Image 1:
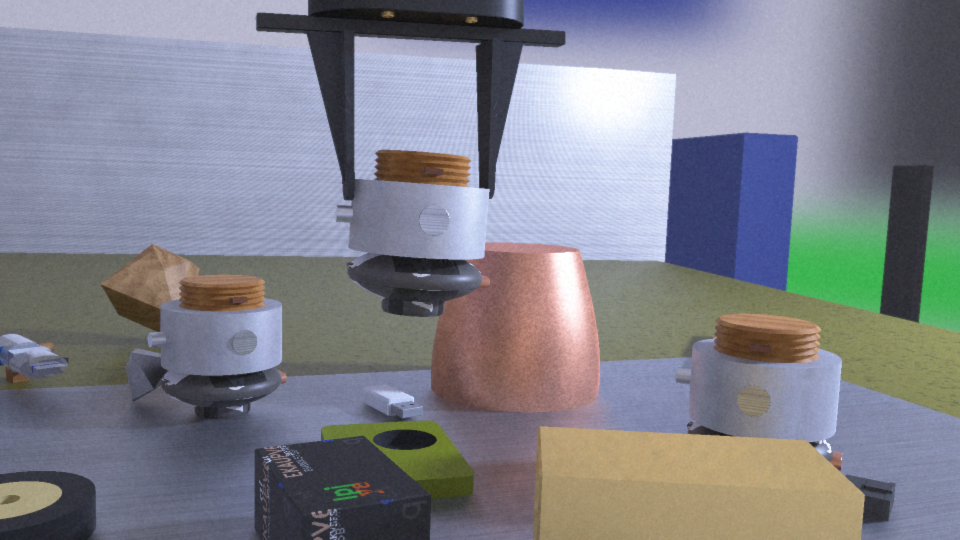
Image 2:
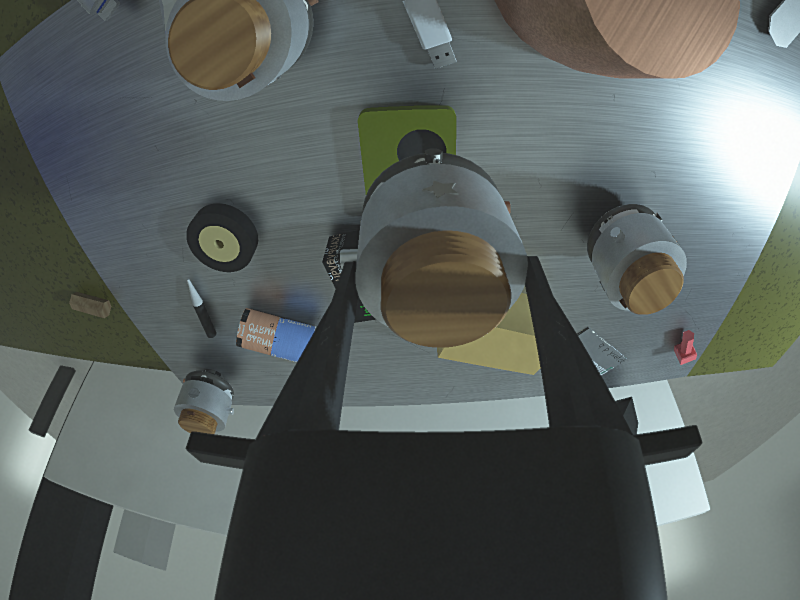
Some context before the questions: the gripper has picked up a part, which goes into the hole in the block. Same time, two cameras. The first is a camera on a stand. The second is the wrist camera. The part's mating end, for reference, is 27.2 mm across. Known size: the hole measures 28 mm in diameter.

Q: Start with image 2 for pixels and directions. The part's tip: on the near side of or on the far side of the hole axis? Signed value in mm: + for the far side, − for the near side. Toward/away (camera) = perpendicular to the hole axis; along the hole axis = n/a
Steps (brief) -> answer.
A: Image 2: tip at (429, 198), hole at (421, 152)
Image 1: tip at (412, 311), hole at (404, 439)
Let g be the gap along the axis, d the offset away from image 2's camera, and s the offset to the right in image 2
s ≈ 2.4 mm
In image 2 it looks 20.8 mm out along the axis: 0.4 g + 0.92 d - 0.01 s = 20.8
In image 1 it looks 53.9 mm out along the axis: 0.95 g - 0.31 d + 0.08 s = 53.9
Solving: g = 56.0 mm, d = -1.7 mm
So: -1.7
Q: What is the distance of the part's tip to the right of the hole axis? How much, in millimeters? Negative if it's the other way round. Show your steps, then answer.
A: Tip at (429, 198), hole at (421, 152)
Gap along the axis ≈ 56.1 mm
Pushed straight in, it lands at (425, 149)
Its miss has a component of 4.2 px right
Scale that way ≈ 1.78 px/mm
Offset = 4.2 / 1.78 = 2.4 mm
So: 2.4
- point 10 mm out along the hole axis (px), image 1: (405, 417)
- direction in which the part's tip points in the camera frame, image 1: [-0.08, 0.99, 0.09]
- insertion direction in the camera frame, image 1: [-0.03, 0.99, 0.11]
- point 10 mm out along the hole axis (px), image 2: (422, 159)
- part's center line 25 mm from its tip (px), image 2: (435, 230)
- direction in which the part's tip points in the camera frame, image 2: [-0.02, -0.70, 0.71]
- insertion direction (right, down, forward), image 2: [0.02, -0.71, 0.71]
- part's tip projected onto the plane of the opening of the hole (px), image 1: (409, 437)
